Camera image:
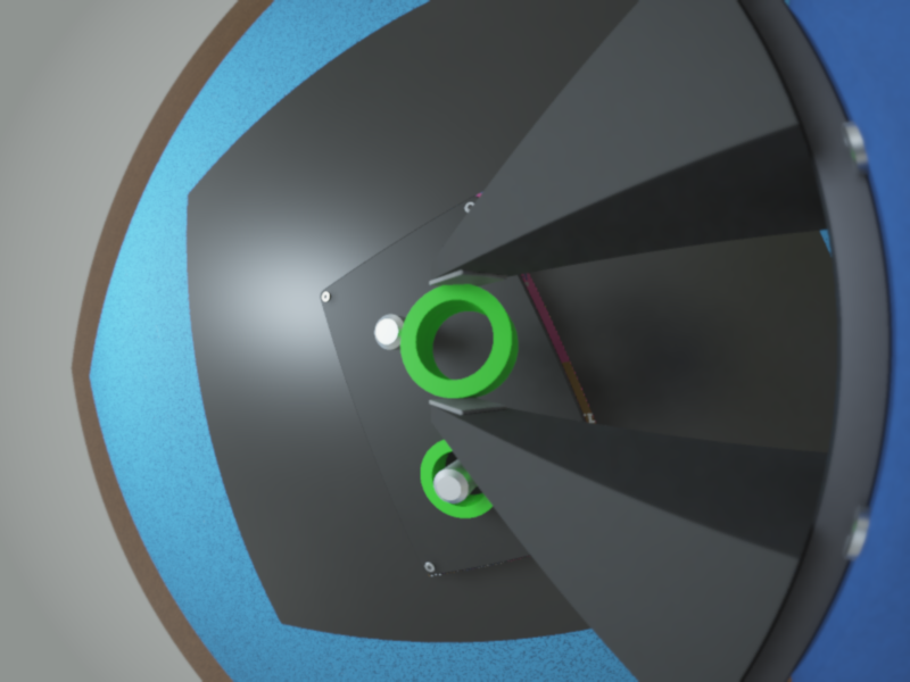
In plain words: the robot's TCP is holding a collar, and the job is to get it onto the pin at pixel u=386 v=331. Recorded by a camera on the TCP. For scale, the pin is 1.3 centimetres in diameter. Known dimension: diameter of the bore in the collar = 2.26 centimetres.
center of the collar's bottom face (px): [466, 346]
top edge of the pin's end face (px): [388, 319]
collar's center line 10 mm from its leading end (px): [457, 341]
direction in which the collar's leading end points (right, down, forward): [0.30, 0.17, 0.94]
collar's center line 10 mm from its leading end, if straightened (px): [455, 345]
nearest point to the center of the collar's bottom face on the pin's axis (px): [377, 330]
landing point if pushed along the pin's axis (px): [473, 347]
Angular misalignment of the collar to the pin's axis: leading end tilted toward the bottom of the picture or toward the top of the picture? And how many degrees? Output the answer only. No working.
down, 7 degrees
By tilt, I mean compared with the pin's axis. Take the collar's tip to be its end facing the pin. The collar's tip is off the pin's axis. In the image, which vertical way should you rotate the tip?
Up
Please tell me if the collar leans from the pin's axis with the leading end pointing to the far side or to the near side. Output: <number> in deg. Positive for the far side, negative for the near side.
2
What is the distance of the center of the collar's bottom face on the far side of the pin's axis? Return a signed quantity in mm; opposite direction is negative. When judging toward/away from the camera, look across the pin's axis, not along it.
-33.4
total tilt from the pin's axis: 7 degrees
